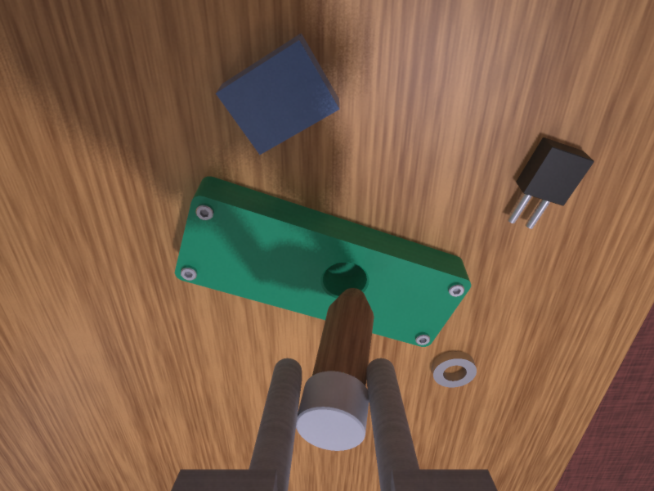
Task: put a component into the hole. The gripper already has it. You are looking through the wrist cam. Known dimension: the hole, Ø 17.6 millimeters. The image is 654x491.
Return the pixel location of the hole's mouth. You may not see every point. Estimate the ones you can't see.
[344, 281]
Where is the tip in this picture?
[353, 297]
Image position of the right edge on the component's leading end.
[365, 297]
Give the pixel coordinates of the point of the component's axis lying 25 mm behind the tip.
[345, 344]
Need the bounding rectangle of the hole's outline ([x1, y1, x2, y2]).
[322, 263, 367, 297]
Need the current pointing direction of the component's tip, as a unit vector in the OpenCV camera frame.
[0.15, -0.57, 0.81]
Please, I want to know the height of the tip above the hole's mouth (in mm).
7
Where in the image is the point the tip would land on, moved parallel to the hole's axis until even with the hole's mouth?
[353, 285]
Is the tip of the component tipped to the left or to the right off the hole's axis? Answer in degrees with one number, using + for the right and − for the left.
9
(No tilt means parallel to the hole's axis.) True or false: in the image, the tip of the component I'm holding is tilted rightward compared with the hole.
True
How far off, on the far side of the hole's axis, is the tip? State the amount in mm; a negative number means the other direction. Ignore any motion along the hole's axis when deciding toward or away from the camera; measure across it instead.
2
